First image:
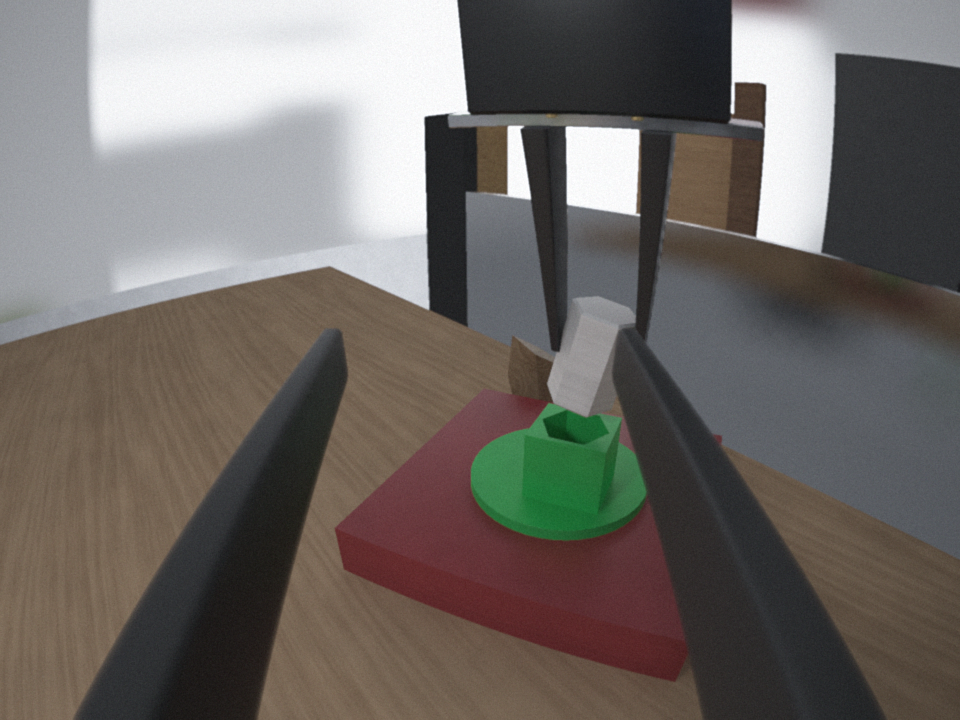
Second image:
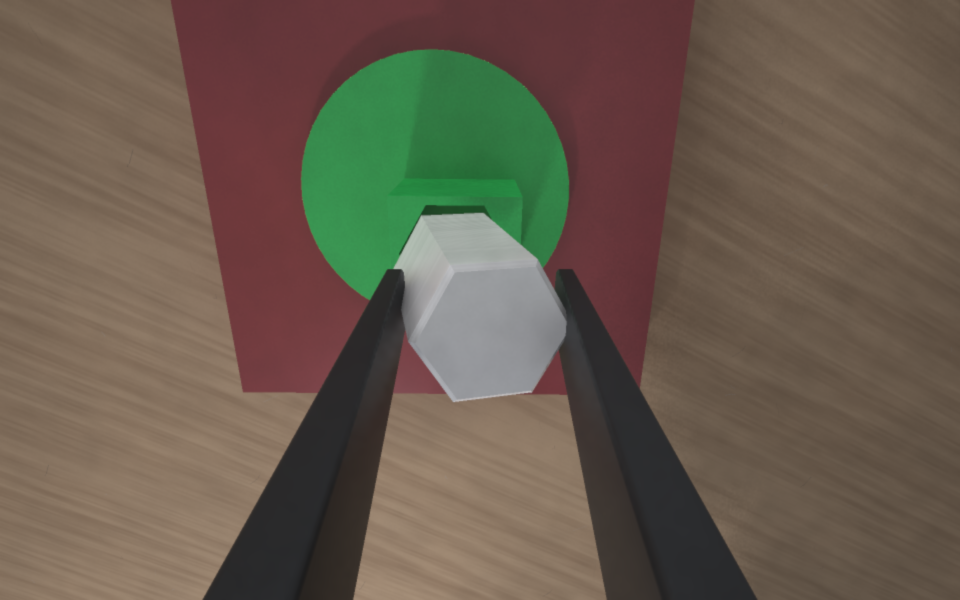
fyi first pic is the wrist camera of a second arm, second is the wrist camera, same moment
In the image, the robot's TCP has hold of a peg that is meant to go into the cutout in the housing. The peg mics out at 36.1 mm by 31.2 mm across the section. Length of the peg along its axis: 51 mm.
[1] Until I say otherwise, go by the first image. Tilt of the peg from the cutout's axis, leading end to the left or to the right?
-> Left
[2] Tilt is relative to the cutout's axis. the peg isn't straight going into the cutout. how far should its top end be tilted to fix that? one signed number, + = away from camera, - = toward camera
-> +3°
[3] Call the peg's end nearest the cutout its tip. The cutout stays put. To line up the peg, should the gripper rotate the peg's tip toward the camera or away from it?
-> Rotate the tip 3° toward the camera.
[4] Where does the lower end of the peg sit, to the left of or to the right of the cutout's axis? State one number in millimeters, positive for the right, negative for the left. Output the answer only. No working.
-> 0.3
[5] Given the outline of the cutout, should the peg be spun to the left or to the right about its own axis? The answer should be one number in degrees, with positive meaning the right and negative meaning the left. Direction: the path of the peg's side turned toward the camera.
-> -1
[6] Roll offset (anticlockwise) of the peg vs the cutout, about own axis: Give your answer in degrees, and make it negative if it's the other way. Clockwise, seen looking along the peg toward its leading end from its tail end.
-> 1
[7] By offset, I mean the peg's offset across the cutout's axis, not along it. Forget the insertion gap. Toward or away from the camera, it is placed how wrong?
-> Too far away from the camera
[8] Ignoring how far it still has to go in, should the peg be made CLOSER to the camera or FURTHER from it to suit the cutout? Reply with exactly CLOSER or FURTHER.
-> CLOSER
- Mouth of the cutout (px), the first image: (575, 426)
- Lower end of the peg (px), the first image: (578, 398)
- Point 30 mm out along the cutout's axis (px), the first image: (579, 374)
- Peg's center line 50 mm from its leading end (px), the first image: (607, 311)
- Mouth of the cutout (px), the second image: (455, 254)
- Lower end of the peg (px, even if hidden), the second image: (452, 265)
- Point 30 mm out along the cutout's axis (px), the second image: (450, 284)
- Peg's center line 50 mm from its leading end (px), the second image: (494, 333)
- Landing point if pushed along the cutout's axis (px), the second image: (455, 250)
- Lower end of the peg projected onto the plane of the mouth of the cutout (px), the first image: (576, 425)
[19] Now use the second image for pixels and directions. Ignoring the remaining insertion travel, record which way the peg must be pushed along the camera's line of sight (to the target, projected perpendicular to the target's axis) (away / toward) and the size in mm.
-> Away, 1.2 mm
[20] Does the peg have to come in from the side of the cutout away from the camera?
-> No
